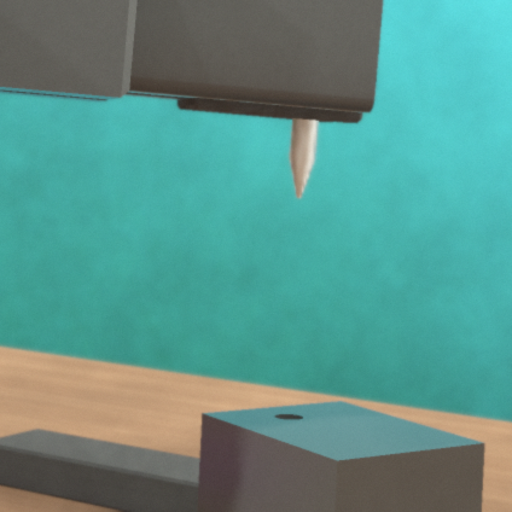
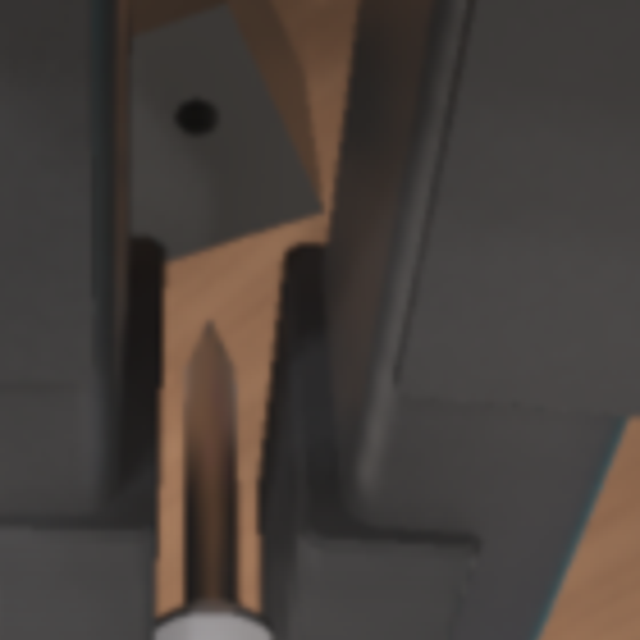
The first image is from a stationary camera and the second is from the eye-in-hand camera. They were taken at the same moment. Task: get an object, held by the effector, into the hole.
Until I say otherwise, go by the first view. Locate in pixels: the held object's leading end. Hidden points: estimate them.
[298, 198]

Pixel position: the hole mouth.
[288, 416]

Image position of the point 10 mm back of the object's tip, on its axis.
[304, 130]

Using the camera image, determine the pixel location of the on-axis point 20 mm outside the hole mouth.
[295, 281]

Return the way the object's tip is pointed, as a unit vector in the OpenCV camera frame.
[-0.09, 1.00, 0.00]

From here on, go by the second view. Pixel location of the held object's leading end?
[209, 323]

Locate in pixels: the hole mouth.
[197, 117]

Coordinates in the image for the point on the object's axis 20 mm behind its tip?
[211, 511]

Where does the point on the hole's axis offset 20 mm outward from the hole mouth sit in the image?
[200, 234]

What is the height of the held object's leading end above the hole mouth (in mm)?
32.3

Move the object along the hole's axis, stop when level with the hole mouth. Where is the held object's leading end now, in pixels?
[203, 117]

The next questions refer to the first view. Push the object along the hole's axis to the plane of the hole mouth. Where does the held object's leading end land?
[288, 416]

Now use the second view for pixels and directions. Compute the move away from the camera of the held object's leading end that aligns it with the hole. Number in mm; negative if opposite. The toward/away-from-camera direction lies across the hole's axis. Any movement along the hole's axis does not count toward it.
0.0

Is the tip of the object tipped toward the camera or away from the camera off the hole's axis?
Toward

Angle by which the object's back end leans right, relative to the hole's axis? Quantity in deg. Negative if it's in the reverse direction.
-1
